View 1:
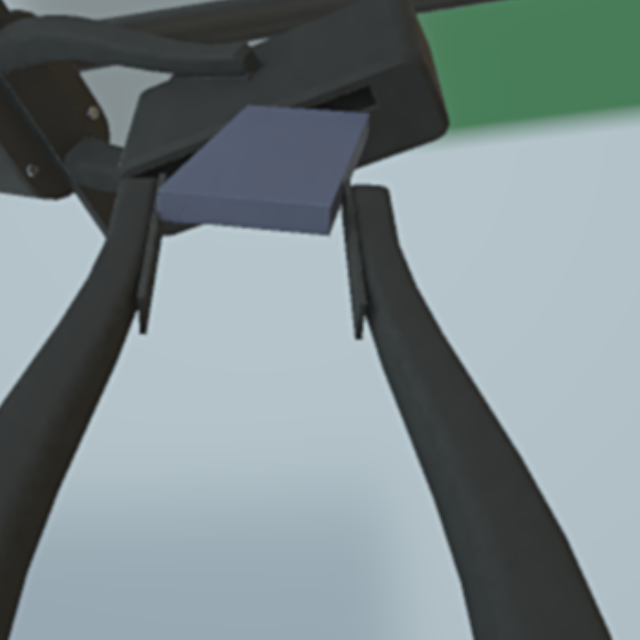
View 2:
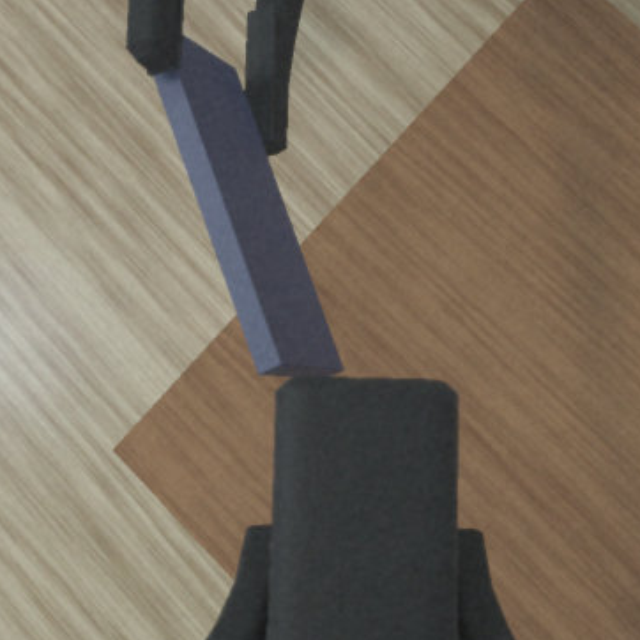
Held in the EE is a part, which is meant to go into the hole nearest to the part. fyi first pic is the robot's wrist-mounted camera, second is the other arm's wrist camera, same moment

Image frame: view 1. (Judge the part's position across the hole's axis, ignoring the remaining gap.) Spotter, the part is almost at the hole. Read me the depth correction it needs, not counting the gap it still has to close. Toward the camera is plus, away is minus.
-6.5 mm
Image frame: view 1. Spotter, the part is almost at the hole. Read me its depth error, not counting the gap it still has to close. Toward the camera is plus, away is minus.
+6.5 mm
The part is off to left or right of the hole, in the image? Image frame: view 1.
Left
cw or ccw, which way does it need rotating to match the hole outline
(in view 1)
ccw
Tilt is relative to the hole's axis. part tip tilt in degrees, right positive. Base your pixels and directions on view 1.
8
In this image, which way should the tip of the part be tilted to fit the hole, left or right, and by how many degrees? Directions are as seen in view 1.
Left, 8 degrees
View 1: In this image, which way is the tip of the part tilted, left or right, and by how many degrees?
Right, 8 degrees
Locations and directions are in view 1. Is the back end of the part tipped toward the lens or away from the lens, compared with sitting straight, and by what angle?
Toward the lens, 19°
